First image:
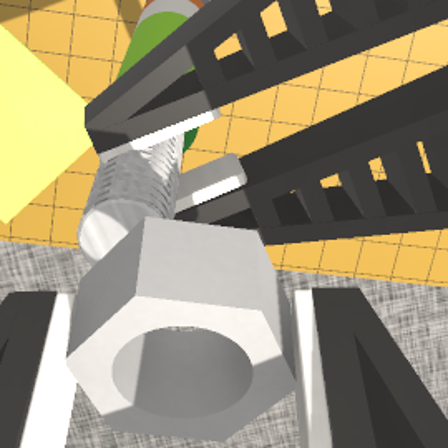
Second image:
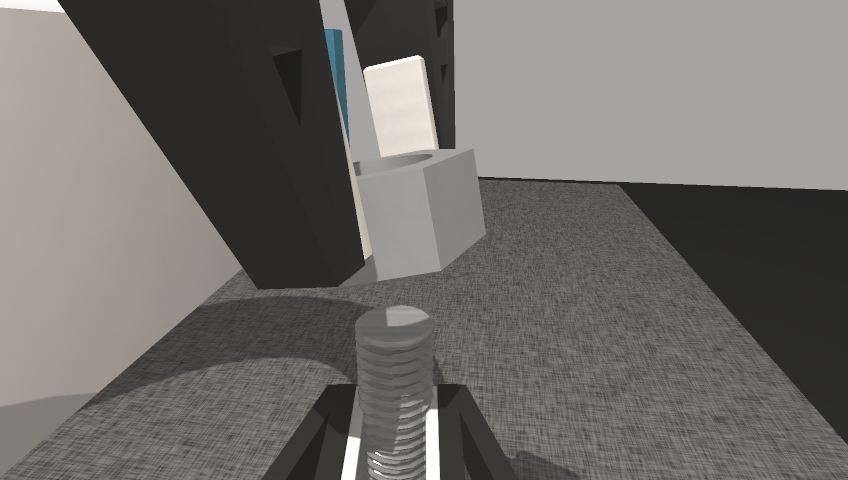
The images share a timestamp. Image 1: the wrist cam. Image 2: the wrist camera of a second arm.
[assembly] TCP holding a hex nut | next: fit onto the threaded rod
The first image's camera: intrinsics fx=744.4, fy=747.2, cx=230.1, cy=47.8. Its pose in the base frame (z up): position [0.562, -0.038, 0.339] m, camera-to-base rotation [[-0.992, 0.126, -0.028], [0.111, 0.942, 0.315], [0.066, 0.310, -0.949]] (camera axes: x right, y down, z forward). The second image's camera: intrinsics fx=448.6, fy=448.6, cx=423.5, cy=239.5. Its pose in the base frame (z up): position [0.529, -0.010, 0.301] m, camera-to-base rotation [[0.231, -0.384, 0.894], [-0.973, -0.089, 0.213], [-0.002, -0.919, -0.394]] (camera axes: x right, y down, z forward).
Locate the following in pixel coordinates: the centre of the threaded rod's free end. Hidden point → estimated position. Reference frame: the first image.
[123, 240]

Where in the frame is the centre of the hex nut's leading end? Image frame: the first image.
[187, 289]

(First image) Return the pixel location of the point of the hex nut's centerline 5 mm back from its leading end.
[184, 336]

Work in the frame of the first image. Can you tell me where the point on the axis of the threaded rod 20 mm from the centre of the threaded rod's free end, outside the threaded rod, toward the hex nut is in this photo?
[89, 386]

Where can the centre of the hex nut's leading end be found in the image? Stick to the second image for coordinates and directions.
[391, 252]

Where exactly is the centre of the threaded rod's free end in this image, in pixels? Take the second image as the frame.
[394, 322]

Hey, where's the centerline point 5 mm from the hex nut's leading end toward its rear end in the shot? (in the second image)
[381, 203]

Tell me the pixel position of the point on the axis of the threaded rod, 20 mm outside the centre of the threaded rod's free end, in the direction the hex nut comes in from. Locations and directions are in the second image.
[390, 158]

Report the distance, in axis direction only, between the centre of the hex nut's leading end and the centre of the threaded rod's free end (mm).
12.2

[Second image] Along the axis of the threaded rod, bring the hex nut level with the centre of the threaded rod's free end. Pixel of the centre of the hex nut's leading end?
[394, 360]

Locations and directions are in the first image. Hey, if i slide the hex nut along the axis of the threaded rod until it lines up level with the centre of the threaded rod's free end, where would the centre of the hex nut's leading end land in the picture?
[193, 213]

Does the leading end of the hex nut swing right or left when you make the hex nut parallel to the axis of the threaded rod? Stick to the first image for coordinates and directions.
right

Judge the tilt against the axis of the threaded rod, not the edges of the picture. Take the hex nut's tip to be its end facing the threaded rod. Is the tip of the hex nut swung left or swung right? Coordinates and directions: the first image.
It's swung left.

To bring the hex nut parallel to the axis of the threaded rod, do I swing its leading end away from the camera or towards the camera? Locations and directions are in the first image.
away

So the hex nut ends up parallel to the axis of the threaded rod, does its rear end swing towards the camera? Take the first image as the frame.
yes

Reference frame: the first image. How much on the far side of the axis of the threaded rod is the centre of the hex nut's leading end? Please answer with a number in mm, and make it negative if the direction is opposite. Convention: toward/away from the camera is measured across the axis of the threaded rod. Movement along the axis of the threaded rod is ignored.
-4.4

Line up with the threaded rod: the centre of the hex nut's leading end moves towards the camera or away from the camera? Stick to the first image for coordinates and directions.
away
